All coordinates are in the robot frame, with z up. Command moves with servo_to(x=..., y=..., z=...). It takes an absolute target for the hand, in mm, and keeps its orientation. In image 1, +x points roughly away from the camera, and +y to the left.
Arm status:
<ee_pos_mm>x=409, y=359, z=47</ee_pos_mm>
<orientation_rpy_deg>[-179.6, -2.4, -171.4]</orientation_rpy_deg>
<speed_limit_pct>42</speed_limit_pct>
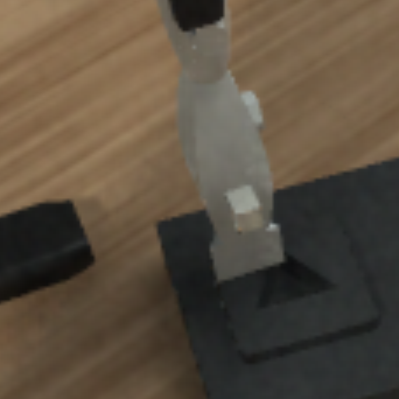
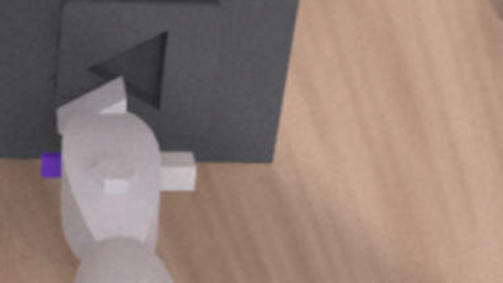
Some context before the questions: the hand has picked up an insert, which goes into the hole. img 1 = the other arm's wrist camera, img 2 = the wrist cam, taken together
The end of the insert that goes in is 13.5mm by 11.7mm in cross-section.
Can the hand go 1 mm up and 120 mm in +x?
servo_to(x=529, y=359, z=48)

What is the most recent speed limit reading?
42%
